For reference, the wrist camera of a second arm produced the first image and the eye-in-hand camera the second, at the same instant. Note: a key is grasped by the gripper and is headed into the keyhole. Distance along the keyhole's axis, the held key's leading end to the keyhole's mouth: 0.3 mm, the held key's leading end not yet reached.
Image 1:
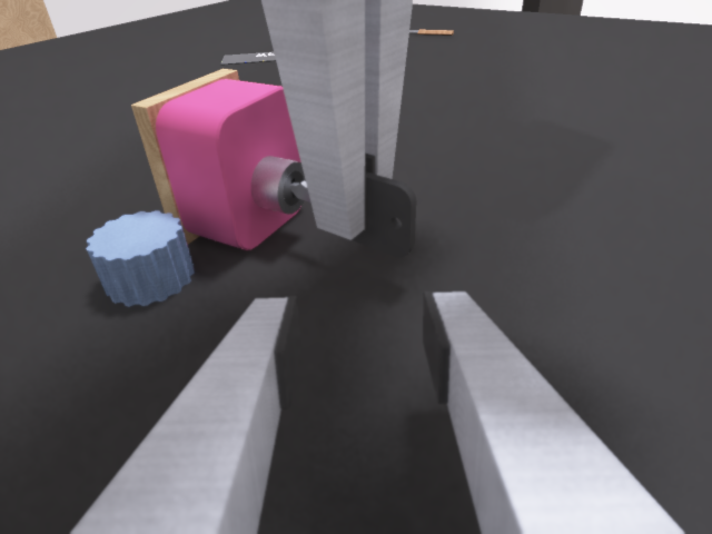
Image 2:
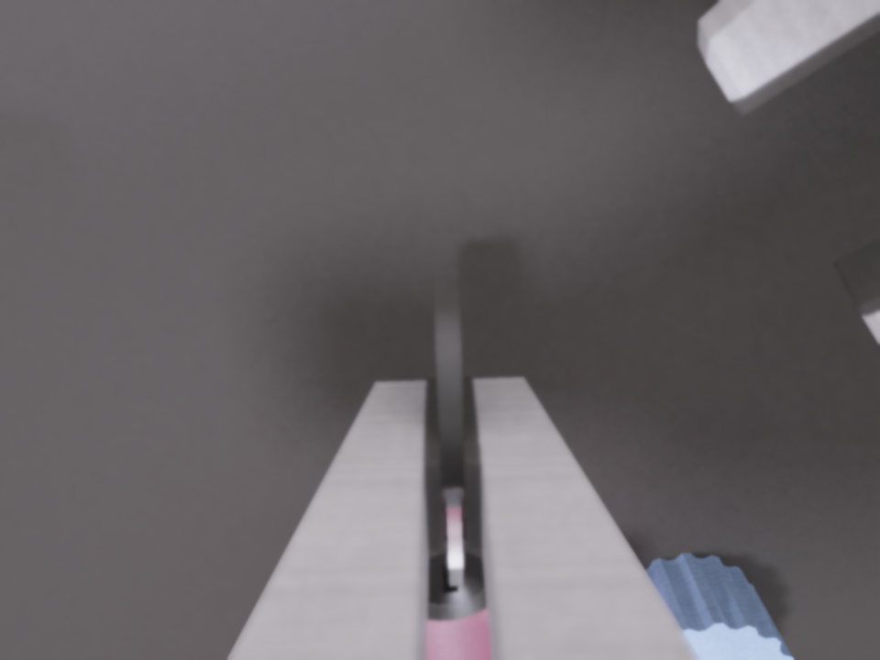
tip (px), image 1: (292, 186)
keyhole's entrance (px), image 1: (293, 188)
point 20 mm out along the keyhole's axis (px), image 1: (341, 199)
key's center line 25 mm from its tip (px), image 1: (348, 204)
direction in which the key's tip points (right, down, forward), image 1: [-0.82, -0.32, 0.48]
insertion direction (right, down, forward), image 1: [-0.87, -0.26, 0.41]
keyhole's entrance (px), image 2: (450, 577)
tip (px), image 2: (456, 581)
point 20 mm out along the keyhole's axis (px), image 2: (432, 475)
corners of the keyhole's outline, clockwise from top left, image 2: (442, 564), (457, 562), (458, 592), (442, 594)
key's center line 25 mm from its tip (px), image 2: (451, 447)
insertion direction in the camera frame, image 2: [0.14, 0.91, 0.38]
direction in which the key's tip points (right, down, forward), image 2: [0.03, 0.93, 0.38]
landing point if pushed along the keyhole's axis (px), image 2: (456, 582)
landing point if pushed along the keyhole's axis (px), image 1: (291, 186)
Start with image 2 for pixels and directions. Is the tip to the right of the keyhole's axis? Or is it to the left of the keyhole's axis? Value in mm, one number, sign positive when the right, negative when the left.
1
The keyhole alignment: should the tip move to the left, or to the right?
left
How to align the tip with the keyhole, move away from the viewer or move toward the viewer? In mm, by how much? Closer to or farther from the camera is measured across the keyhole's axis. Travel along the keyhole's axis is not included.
1 mm away
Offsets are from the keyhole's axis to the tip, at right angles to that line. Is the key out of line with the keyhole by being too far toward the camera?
Yes
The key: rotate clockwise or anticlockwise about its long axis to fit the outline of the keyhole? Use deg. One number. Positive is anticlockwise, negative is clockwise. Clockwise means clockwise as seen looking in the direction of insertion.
0.0
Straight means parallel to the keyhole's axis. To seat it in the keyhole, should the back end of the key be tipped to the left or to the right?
left
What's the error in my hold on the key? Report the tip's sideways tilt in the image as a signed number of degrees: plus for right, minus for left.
-6.3°
